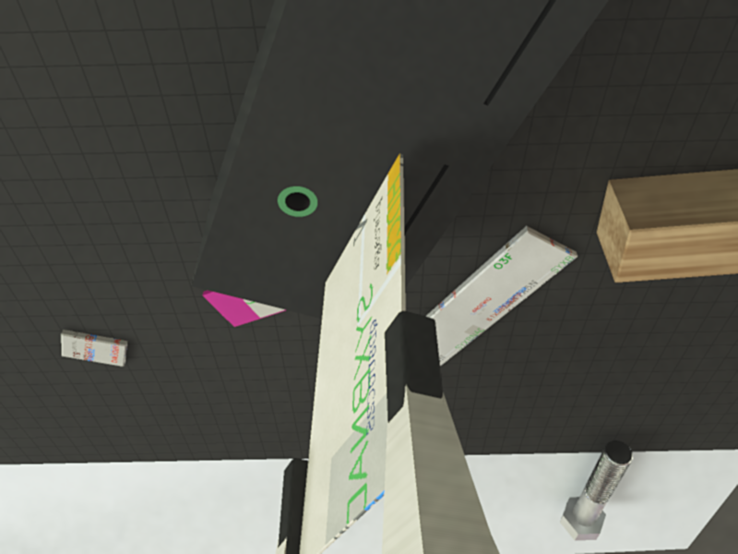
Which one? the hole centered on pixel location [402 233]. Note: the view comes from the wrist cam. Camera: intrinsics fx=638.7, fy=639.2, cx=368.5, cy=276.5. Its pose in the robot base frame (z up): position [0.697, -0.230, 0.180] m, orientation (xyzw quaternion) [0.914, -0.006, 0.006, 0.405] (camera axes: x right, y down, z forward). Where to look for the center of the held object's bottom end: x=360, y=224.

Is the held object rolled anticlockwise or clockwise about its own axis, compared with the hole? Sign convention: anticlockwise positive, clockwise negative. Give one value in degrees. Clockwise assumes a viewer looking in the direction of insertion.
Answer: 0

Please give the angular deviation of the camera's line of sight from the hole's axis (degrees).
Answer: 44°

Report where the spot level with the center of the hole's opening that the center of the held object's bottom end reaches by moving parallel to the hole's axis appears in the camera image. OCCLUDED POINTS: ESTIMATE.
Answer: x=360, y=217

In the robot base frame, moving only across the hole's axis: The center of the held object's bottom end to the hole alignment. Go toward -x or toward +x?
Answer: +x

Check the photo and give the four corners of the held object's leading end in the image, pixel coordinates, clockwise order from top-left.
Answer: x=397, y=157, x=400, y=158, x=330, y=280, x=327, y=279

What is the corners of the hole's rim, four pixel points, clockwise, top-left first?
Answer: x=442, y=166, x=447, y=168, x=369, y=289, x=365, y=288

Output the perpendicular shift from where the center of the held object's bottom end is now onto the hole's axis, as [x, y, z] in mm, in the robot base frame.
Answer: [12.3, -6.6, 0.0]

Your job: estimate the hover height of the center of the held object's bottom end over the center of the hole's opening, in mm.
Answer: 3.0 mm

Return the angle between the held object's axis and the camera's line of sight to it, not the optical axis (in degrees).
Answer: 43°

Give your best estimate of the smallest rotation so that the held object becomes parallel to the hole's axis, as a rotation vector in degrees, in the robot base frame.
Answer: [0, 2, 0]

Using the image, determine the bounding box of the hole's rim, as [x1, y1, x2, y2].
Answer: [365, 166, 447, 289]

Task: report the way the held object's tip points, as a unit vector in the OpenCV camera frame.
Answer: [0.03, -0.74, 0.67]

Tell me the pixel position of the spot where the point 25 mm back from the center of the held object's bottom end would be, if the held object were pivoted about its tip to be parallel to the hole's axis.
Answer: x=361, y=291

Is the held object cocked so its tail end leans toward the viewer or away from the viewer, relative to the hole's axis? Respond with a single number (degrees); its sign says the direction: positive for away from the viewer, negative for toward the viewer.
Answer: 0

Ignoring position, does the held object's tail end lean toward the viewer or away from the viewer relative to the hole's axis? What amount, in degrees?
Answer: 0°

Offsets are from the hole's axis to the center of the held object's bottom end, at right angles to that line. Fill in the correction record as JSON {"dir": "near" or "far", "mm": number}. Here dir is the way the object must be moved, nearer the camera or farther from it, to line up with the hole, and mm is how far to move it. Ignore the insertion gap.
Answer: {"dir": "far", "mm": 7.1}

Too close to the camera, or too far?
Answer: Too close.
